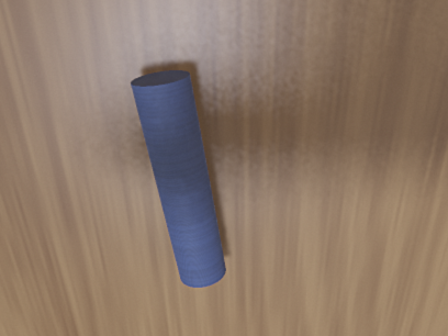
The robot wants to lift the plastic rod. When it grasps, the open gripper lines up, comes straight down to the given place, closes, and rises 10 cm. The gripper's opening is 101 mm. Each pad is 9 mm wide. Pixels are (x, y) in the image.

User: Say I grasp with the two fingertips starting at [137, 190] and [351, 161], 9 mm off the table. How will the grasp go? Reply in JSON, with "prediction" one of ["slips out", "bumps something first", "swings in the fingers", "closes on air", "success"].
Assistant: {"prediction": "success"}
